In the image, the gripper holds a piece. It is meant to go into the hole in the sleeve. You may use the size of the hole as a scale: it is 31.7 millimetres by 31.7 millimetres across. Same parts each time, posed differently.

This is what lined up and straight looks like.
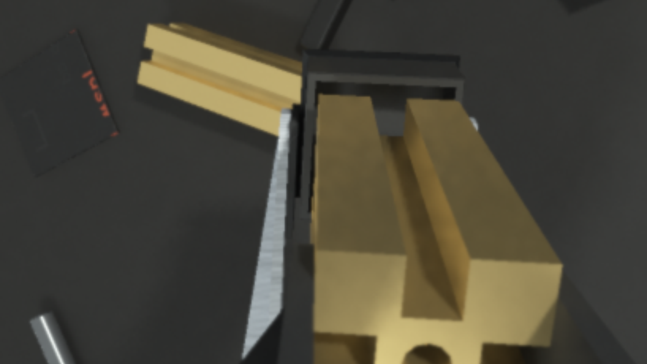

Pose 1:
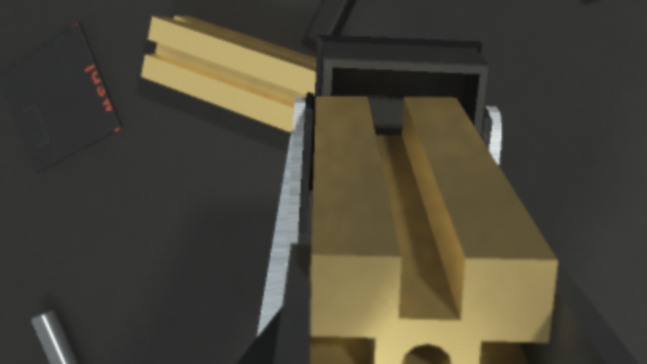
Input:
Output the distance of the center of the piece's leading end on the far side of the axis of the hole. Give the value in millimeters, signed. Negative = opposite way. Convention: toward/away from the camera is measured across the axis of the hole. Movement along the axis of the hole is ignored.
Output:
+3.3
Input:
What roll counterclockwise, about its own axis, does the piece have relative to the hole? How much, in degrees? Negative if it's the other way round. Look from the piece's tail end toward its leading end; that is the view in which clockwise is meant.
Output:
+2
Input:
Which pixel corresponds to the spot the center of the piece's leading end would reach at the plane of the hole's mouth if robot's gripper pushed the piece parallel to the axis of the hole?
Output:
(382,161)
